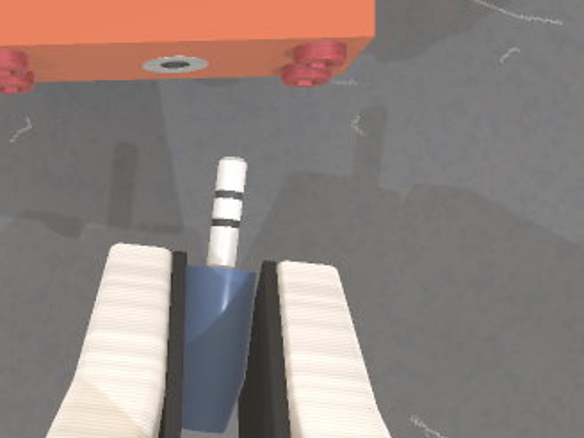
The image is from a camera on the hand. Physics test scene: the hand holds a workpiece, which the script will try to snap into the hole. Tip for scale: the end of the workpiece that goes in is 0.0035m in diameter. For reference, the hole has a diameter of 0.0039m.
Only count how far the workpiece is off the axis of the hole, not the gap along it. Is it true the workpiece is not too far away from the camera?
Yes
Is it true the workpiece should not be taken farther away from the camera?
No
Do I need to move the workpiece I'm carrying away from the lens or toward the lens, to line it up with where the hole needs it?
I need to move it away from the lens.
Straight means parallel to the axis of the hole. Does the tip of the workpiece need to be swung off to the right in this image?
No.
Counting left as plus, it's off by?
-7.3 mm
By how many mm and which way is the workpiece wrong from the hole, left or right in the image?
7.3 mm right
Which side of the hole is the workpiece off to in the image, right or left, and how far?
Right, 7.3 mm
